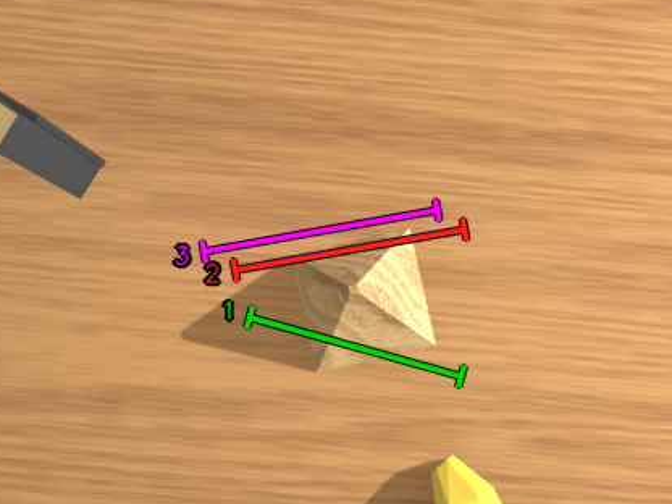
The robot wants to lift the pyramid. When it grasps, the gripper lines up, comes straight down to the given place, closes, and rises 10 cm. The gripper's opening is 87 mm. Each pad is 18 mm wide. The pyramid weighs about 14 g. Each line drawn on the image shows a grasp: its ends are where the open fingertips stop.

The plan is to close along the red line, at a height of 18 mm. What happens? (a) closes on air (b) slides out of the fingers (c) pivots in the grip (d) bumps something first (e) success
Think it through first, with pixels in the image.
Open fingertips: (235, 270) and (464, 229)
Way in: clear.
The fingers overlap it by 3 mm from their tips.
They meet a corner or a slope.
That's too steep for friction to hold.
Answer: b
